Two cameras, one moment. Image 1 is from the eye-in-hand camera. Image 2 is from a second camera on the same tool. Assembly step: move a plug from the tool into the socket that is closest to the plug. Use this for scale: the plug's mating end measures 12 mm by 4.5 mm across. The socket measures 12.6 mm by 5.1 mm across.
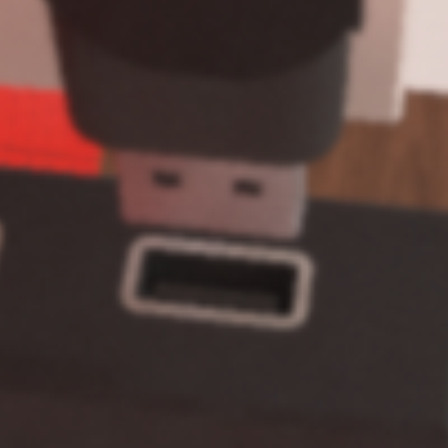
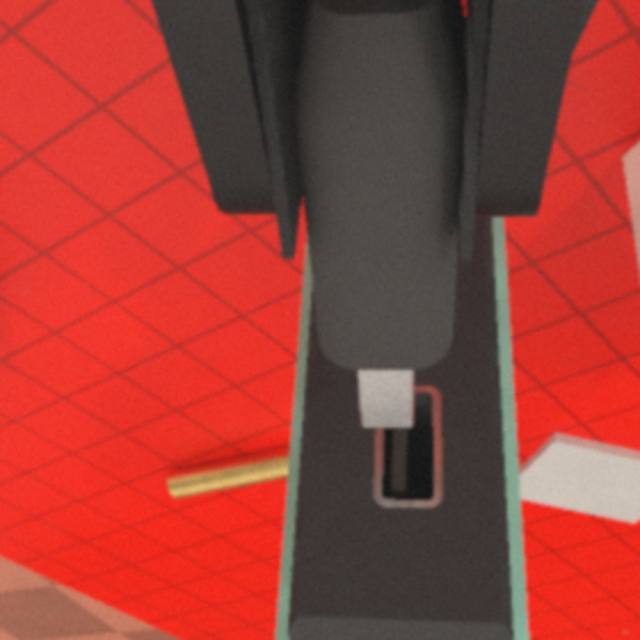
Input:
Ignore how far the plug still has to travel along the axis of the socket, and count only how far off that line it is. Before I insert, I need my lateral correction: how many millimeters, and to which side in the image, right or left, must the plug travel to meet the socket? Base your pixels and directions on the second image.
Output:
2 mm, right
